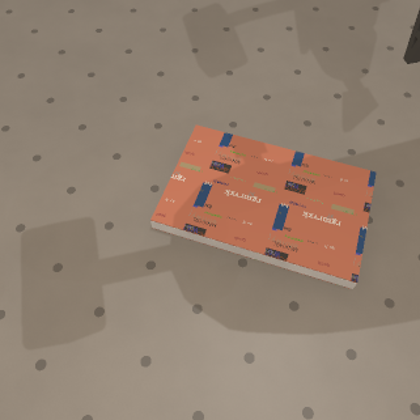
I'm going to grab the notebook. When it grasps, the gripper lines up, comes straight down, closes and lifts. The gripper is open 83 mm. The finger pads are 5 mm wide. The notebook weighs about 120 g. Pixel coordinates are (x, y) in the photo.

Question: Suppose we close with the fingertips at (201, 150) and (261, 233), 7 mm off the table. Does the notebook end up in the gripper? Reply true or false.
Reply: false
